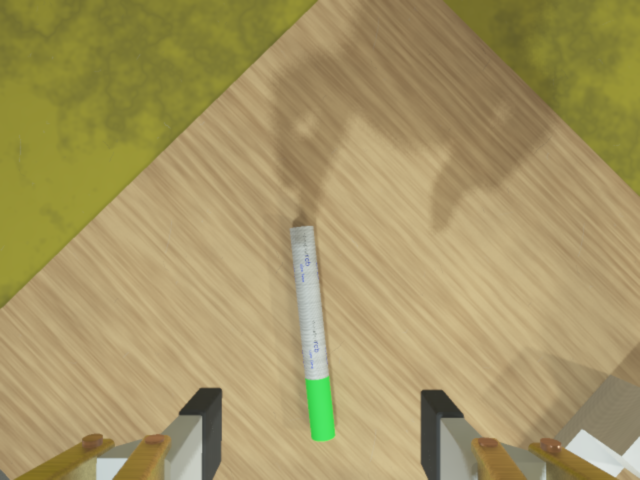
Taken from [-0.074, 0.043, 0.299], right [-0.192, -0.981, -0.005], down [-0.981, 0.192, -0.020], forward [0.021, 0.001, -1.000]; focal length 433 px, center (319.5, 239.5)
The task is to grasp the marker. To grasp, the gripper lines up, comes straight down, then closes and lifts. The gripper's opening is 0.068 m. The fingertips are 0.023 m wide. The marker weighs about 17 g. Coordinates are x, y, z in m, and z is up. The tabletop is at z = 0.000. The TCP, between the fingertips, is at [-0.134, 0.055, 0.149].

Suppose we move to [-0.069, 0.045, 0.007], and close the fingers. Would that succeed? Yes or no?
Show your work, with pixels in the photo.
Open fingertips: [266, 241] and [367, 242]
Their height above the table: 0.007 m
Way in: clear.
The fingers overlap it by 0.009 m from their tips.
Width at the pads: 0.015 m
Once gripped, the pads press on it head-on.
Weight: about 17 g
Center of mass: [312, 331], 0.061 m horizontally from the middle of where it's gripped
The pads can hold that.
Answer: Yes
